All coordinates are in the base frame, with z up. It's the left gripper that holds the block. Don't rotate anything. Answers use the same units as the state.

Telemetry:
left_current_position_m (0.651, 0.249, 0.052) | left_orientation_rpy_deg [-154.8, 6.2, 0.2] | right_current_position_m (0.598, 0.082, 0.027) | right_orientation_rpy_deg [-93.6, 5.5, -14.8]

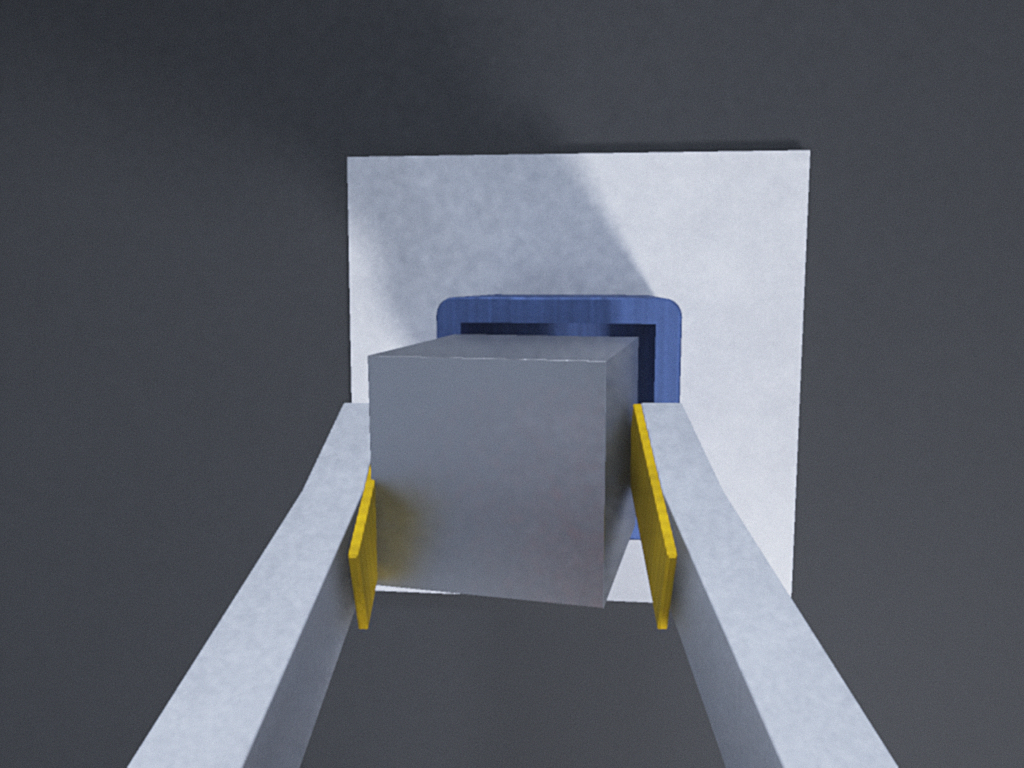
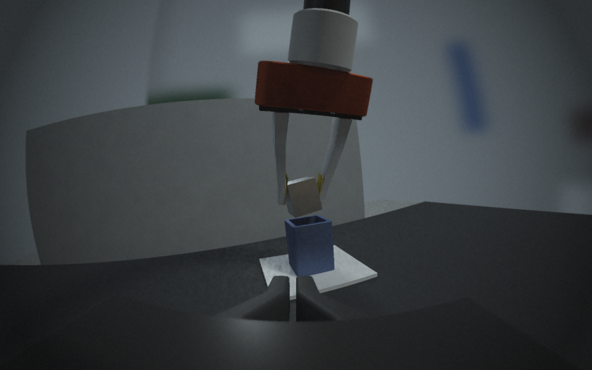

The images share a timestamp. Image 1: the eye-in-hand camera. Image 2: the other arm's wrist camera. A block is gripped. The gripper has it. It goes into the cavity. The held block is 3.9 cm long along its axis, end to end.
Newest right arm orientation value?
[-93.6, 5.5, -14.8]
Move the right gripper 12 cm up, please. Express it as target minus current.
(0.000, 0.000, 0.120)
